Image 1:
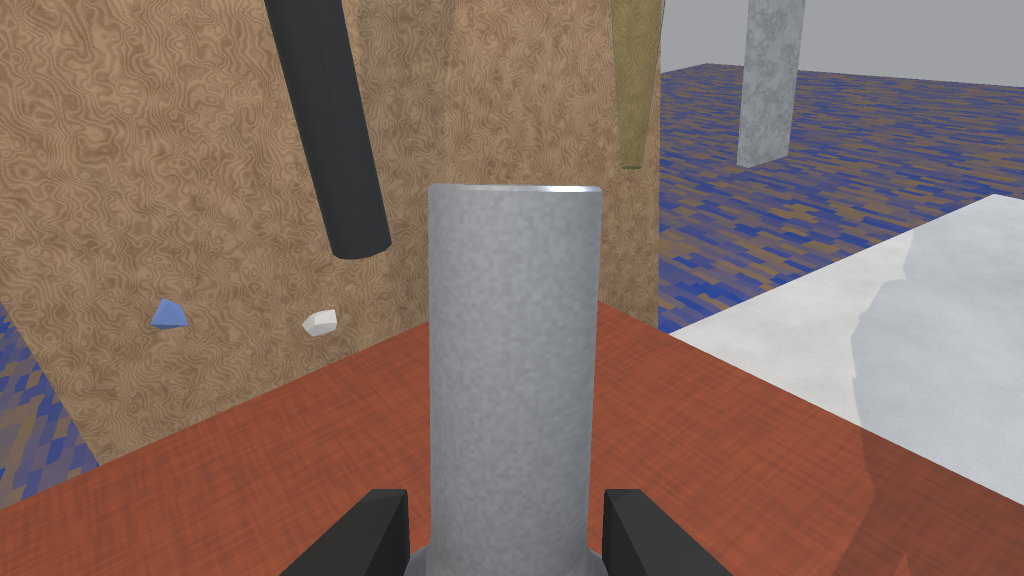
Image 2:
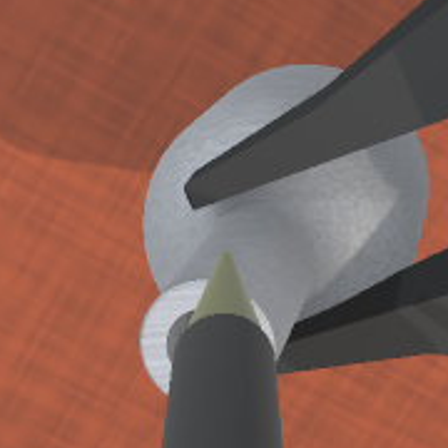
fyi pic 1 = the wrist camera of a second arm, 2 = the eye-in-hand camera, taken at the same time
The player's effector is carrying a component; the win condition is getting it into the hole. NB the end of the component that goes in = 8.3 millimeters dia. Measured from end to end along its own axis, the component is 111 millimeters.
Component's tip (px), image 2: x=226, y=258
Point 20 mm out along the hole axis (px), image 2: x=166, y=412
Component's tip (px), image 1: x=631, y=167
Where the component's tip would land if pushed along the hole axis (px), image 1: x=630, y=187
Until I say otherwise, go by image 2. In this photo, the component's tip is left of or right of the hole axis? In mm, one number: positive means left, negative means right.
-2.7
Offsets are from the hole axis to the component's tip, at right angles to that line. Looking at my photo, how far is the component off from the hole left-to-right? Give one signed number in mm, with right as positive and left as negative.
+2.7 mm
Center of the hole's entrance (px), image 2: x=206, y=347
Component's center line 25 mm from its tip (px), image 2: x=224, y=325
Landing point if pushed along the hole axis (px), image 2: x=228, y=255
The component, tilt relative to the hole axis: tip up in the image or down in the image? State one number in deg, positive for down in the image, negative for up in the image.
1
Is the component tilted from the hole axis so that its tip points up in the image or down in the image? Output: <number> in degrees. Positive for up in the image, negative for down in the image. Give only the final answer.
-1
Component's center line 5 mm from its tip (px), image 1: x=634, y=102
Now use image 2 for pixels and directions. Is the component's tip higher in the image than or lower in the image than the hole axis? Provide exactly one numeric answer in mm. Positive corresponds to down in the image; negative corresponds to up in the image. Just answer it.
-11.3
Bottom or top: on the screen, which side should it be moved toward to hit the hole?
bottom
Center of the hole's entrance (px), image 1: x=515, y=185
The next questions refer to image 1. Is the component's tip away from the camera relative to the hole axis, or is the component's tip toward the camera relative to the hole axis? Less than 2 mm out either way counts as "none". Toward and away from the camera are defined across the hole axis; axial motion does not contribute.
Toward
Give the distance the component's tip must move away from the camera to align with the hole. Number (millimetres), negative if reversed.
6.0
